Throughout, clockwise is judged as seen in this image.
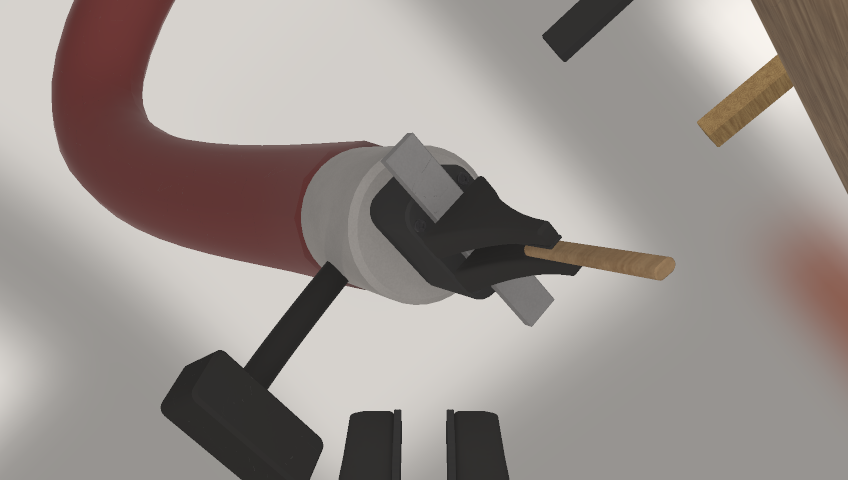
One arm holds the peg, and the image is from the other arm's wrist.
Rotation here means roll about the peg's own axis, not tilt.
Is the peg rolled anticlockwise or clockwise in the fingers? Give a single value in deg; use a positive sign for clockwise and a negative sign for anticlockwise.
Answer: 11
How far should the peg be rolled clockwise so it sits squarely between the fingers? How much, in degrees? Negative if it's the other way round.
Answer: -11
